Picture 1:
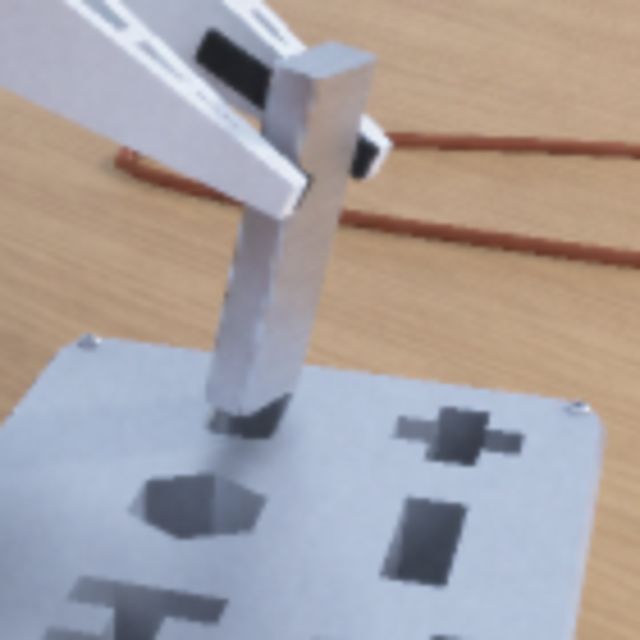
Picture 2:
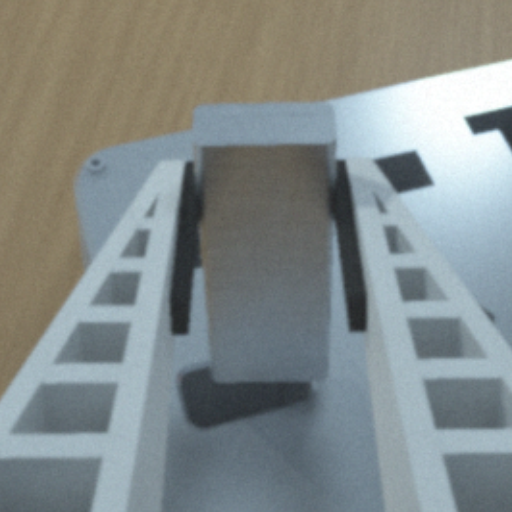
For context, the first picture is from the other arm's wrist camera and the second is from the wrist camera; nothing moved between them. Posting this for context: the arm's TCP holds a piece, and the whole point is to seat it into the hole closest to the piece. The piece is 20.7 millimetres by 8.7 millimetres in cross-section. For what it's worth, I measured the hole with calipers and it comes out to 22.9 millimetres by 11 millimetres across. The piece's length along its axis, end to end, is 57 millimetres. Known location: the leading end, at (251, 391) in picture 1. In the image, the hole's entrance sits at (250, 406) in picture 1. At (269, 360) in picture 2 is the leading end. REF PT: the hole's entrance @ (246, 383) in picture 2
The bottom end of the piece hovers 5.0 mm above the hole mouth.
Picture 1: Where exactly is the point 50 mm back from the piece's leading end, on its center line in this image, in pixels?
(316, 105)
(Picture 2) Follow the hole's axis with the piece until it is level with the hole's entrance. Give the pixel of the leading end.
(267, 373)
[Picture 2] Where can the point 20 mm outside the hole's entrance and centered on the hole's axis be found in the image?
(251, 327)
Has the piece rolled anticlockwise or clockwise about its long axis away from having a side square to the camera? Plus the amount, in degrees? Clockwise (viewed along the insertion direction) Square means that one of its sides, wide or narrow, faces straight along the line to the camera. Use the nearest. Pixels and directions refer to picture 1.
clockwise, 24.5°
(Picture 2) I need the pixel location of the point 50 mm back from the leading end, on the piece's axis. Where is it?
(264, 159)
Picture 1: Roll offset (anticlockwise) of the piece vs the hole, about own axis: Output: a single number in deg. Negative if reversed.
-17.3
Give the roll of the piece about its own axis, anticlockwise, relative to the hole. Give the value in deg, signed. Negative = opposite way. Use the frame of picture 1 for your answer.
-17.3
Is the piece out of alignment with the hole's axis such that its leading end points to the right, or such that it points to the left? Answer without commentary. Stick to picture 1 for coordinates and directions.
left
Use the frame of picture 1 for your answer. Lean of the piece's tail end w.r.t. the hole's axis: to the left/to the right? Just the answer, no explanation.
right
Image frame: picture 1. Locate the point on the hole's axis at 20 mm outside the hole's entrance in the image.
(257, 298)
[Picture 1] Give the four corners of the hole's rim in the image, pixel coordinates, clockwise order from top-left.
(234, 375), (294, 383), (267, 439), (203, 429)
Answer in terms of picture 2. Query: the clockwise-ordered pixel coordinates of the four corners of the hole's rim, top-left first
(176, 372), (296, 340), (317, 395), (192, 430)
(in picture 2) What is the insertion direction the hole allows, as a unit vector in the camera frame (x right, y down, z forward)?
[-0.03, 0.71, 0.70]
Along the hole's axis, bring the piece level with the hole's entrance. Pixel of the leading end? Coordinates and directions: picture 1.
(249, 417)
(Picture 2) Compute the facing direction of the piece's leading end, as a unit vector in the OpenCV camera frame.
[0.03, 0.80, 0.61]
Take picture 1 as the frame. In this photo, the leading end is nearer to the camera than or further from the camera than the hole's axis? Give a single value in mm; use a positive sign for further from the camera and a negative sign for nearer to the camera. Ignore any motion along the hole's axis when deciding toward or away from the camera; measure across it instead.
-4.4
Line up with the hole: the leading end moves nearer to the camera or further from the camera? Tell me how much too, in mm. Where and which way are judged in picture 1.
further, 4.4 mm
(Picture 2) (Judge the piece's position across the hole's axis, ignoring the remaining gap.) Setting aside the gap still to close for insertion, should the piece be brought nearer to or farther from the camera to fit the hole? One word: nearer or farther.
nearer
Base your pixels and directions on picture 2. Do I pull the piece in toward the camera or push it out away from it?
Pull it in toward the camera, 2.5 mm.
